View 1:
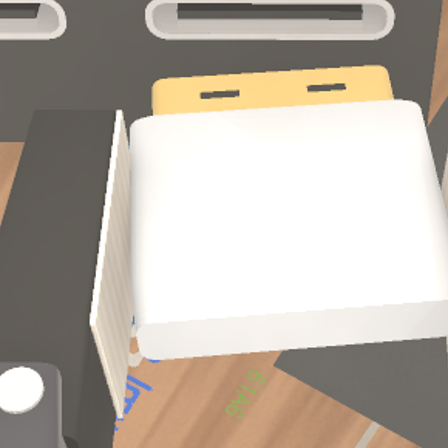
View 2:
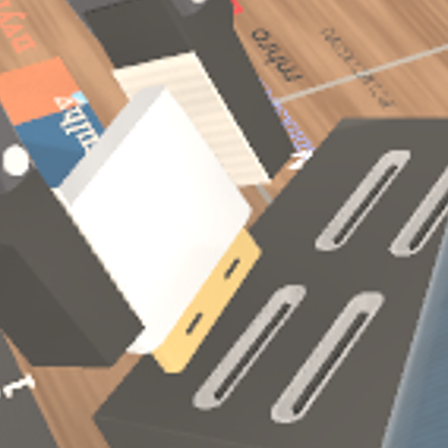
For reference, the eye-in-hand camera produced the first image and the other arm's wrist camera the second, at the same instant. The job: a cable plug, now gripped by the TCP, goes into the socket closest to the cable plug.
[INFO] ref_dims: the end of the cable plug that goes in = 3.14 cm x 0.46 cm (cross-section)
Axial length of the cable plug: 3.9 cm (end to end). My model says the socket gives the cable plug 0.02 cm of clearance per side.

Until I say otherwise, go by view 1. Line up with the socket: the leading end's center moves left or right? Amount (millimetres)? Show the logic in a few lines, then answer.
Leading end at (270, 83), socket at (269, 18)
Gap along the axis ≈ 8.1 mm
Pushed straight in, it lands at (271, 46)
Its miss has a component of 2.3 px right
Scale that way ≈ 7.32 px/mm
Offset = 2.3 / 7.32 = 0.3 mm
Answer: 0.3 mm left

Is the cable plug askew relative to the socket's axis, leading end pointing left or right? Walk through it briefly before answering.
Leading end at (270, 83)
30 mm back along its center line: (293, 264)
If it were straight, that would be at (267, 249)
The difference has a component of 26.7 px right
At about 8.75 px/mm, that's 26.7 / 8.75 = 3.1 mm
Its back end leans asin(3.1 / 30) = 6° that way, so its leading end points left
Answer: Left

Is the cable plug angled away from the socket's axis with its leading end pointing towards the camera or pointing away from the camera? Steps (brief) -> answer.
Leading end at (270, 83)
30 mm back along its center line: (293, 264)
If it were straight, that would be at (267, 249)
The difference has a component of 16.6 px away from the camera
At about 5.88 px/mm, that's 16.6 / 5.88 = 2.8 mm
Its back end leans asin(2.8 / 30) = 5° that way, so its leading end points towards the camera
Answer: Towards

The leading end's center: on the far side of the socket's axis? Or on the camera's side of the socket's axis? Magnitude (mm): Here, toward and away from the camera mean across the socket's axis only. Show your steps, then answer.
View 1: leading end at (270, 83), socket at (269, 18)
View 2: leading end at (214, 309), socket at (251, 344)
Let g be the gap along the axis, d the offset away from view 1's camera, and s the offset to the right in view 1
s ≈ 0.3 mm
In view 1 it looks 8.4 mm out along the axis: 0.58 g + 0.82 d = 8.4
In view 2 it looks 8.6 mm out along the axis: 0.82 g + 0.45 d - 0.36 s = 8.6
Solving: g = 8.2 mm, d = 4.5 mm
Answer: 4.5 mm to the far side
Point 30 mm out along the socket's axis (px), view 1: (266, 170)
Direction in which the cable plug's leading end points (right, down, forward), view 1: [-0.10, -0.78, 0.62]
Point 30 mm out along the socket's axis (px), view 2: (187, 216)
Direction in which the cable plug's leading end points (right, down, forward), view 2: [0.50, 0.74, 0.46]
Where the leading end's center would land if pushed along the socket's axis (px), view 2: (231, 342)
